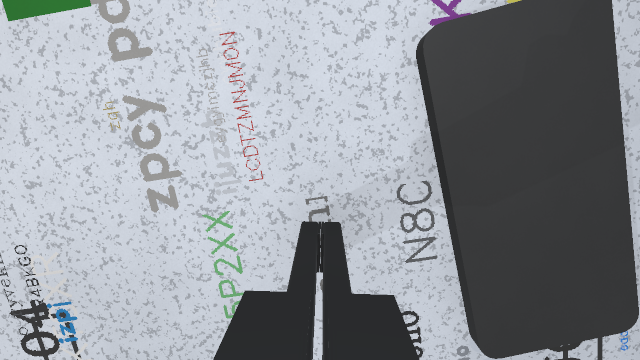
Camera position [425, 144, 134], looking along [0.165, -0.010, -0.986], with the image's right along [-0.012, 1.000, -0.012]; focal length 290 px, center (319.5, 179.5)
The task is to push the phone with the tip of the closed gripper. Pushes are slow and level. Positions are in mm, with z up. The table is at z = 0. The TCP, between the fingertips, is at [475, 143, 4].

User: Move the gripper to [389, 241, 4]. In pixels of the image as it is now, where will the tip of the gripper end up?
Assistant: [557, 45]

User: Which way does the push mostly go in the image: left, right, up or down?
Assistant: right

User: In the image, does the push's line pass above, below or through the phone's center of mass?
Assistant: Above it

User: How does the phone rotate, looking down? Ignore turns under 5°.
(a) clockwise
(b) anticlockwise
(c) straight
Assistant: a
